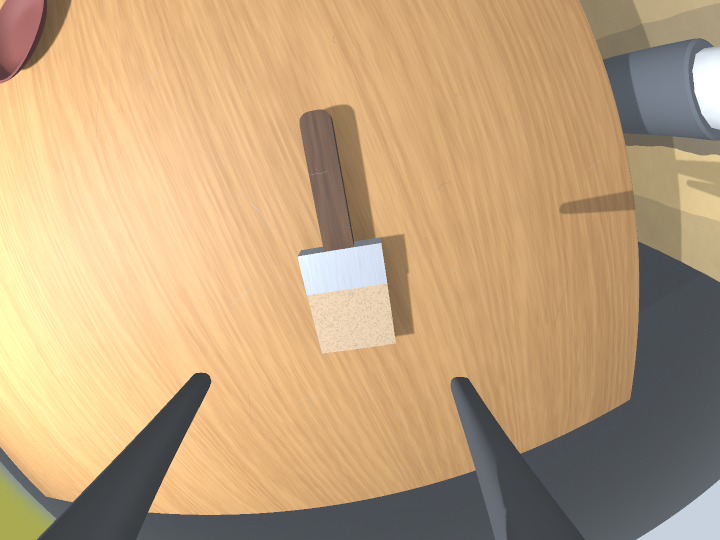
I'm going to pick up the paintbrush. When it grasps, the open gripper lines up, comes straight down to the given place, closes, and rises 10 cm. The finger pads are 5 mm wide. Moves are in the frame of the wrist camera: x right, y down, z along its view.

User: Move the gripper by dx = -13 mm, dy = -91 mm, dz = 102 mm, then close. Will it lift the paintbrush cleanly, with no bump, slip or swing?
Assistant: Yes.

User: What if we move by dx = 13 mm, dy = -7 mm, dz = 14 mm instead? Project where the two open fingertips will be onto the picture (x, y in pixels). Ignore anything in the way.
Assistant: (263, 348) and (479, 347)

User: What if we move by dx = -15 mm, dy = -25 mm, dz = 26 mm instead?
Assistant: (201, 288) and (392, 289)
